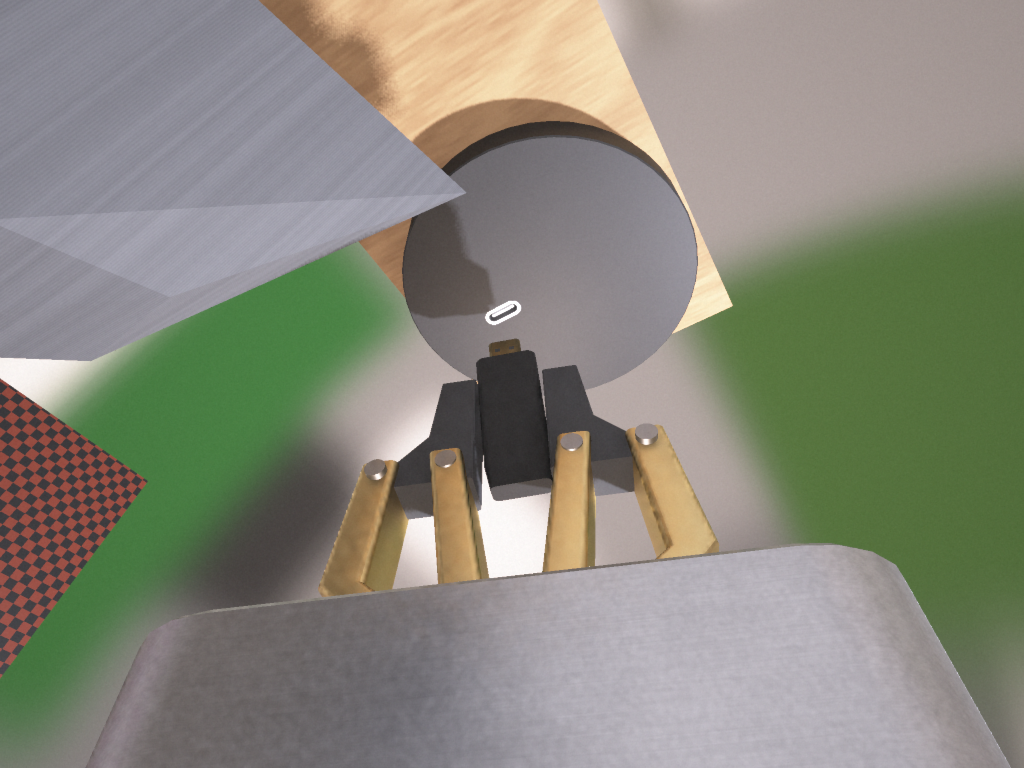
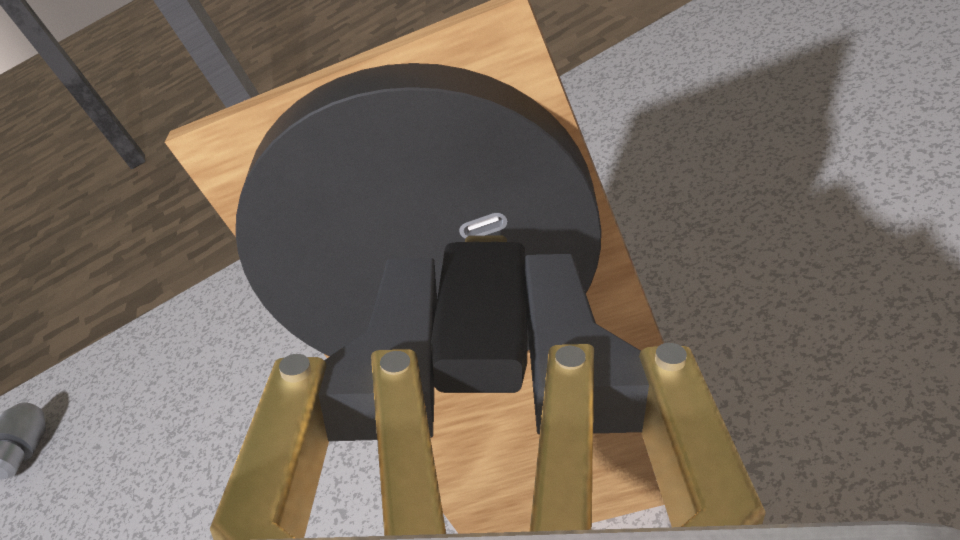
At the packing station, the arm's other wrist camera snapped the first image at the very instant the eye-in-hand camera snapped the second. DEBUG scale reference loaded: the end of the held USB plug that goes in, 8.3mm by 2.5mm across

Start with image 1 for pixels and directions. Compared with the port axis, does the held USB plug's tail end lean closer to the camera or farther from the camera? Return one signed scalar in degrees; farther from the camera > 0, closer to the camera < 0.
10
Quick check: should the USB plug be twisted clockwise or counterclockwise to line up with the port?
counterclockwise
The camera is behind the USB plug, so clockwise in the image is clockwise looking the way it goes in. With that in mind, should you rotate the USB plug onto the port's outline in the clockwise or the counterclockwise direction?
Rotate it in the counterclockwise direction.
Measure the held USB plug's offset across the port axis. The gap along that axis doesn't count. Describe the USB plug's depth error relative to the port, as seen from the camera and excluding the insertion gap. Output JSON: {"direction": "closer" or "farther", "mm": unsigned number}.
{"direction": "farther", "mm": 3.5}
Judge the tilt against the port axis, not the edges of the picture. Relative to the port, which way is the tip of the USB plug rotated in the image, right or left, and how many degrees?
Left, 4 degrees
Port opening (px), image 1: (503, 312)
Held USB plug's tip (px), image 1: (504, 343)
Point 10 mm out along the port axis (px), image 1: (503, 333)
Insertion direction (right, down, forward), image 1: [-0.02, -0.64, 0.77]
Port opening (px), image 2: (483, 226)
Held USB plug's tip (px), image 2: (486, 240)
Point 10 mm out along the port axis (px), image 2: (484, 256)
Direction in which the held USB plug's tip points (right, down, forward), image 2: [0.03, -0.49, 0.87]
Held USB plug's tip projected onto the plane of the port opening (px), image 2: (484, 212)
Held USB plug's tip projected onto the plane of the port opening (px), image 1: (503, 323)
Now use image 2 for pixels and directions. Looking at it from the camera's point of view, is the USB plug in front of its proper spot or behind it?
front
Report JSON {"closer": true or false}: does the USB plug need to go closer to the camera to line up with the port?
{"closer": false}
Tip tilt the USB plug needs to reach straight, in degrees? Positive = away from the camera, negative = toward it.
-10°
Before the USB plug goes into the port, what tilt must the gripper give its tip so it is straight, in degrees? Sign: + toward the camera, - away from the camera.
+10°
